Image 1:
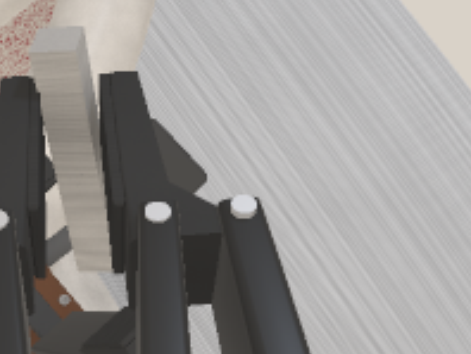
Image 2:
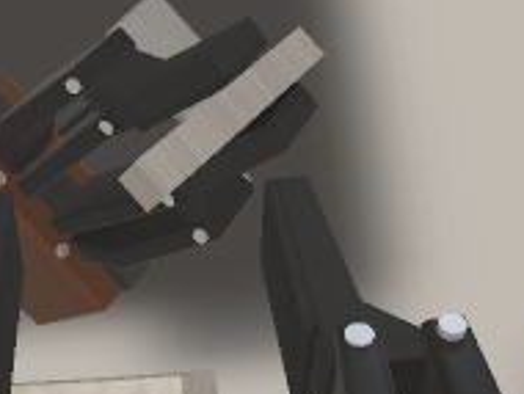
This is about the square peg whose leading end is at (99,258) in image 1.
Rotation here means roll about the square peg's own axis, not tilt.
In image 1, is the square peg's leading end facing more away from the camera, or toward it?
away

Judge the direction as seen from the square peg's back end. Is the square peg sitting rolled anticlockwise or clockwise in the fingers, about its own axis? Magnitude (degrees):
clockwise, 12 deg

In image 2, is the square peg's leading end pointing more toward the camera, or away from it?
toward
